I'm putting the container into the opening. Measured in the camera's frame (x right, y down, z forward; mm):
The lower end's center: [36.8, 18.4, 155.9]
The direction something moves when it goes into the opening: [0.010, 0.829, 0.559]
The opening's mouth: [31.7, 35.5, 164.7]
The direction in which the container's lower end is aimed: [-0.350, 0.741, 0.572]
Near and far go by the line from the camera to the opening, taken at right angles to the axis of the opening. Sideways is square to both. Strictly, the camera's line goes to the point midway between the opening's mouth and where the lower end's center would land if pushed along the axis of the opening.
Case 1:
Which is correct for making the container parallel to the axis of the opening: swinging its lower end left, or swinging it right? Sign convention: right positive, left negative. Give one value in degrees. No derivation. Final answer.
+21
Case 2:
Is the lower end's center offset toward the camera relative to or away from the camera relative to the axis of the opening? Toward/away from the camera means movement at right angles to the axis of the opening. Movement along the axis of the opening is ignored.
Away
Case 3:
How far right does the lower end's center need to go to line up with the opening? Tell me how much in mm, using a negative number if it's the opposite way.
-4.5
